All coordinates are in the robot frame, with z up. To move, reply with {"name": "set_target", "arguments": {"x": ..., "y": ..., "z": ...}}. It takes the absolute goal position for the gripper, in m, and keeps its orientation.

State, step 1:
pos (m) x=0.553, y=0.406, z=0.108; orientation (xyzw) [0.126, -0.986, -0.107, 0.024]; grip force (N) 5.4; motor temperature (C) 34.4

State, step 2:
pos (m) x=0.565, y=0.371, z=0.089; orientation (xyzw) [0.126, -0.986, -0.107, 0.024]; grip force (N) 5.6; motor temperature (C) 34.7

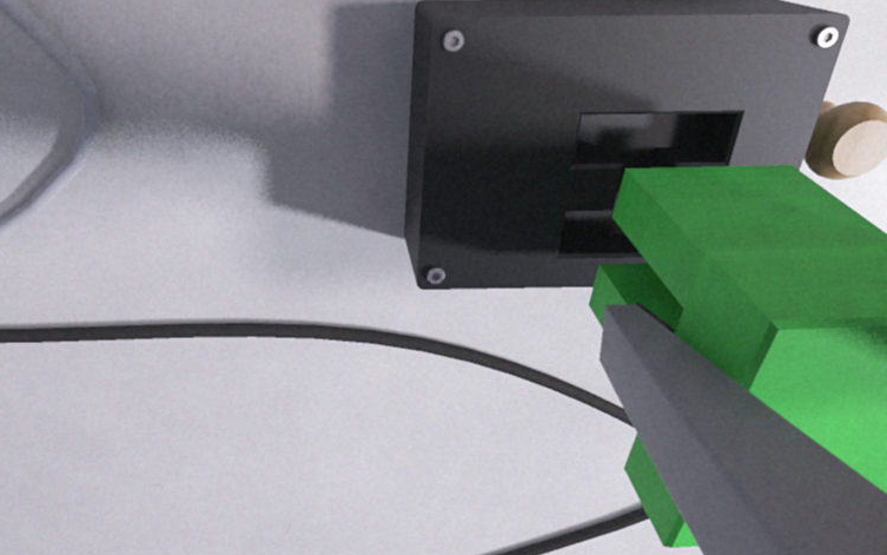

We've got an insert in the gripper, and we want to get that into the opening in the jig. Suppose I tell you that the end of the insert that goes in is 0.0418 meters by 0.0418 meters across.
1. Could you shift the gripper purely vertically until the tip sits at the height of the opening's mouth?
{"name": "set_target", "arguments": {"x": 0.565, "y": 0.371, "z": 0.070}}
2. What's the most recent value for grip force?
5.6 N
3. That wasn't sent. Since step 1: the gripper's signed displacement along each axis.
x=0.012, y=-0.035, z=-0.019
